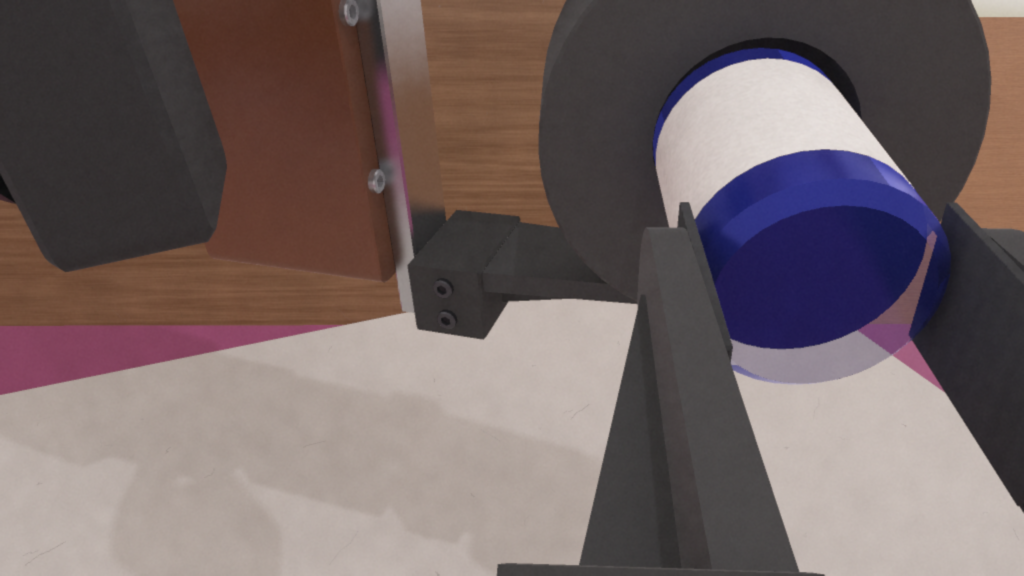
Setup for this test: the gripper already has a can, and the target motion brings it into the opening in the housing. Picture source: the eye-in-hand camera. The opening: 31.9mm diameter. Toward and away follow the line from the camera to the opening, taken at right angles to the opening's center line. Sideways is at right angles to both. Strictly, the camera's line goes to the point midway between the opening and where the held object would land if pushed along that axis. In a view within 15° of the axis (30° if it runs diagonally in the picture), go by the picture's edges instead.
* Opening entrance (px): [755, 140]
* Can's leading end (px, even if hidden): [743, 133]
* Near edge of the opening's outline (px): [709, 55]
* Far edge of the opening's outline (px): [796, 217]
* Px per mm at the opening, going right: 6.8
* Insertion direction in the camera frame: [0.06, -0.53, 0.85]
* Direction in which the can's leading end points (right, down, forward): [0.04, -0.58, 0.81]
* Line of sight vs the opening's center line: 25°
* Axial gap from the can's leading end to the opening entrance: 0.0010 m
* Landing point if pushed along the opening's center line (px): [742, 131]
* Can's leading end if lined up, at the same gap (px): [756, 143]
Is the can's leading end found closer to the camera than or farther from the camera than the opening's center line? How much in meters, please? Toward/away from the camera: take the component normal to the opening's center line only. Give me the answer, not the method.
Closer, 0.0024 m
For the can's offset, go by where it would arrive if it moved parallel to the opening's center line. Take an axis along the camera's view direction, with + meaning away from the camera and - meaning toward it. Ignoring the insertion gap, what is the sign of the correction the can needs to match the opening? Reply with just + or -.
+
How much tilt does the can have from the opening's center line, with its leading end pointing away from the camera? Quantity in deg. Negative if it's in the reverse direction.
-4
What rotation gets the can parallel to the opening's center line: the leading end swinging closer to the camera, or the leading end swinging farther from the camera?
Farther
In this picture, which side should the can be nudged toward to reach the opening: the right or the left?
It should be nudged toward the right.
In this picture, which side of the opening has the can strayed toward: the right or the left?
It has strayed toward the left.
